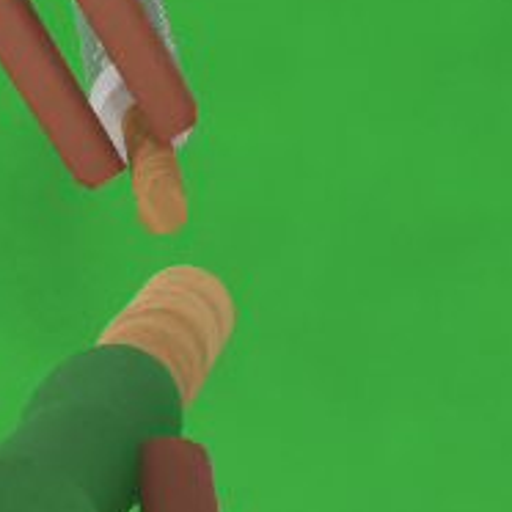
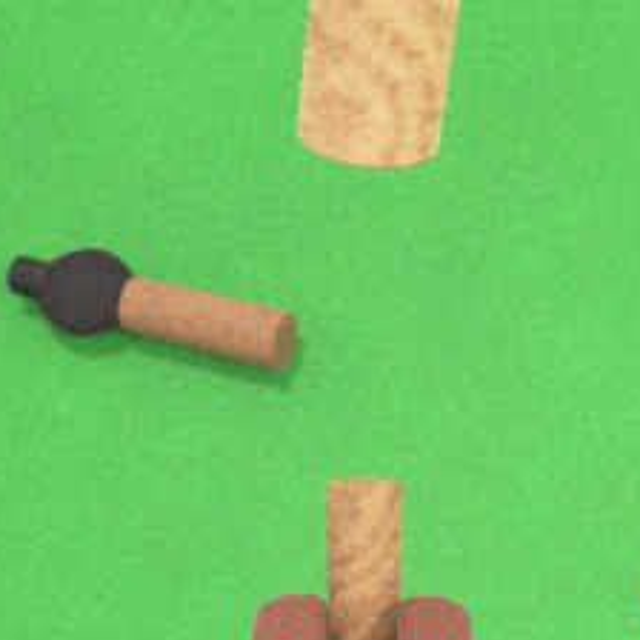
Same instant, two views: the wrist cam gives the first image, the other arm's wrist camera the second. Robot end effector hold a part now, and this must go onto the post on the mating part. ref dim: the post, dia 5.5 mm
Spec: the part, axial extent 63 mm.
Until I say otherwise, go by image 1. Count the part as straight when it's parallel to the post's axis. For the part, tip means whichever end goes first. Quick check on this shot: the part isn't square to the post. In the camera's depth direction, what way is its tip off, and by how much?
Away from the camera, 17°

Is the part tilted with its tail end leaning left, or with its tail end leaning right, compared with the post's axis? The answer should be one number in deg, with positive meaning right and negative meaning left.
-13

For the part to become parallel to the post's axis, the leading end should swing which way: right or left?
left
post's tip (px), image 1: (162, 209)
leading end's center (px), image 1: (184, 313)
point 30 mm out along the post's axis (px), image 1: (191, 343)
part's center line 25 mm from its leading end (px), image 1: (133, 385)
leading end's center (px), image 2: (367, 142)
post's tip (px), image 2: (365, 485)
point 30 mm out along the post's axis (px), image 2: (367, 46)
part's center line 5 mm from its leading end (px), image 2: (376, 69)
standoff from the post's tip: 23.8 mm
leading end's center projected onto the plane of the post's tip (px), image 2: (365, 485)
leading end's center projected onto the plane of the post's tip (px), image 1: (162, 210)
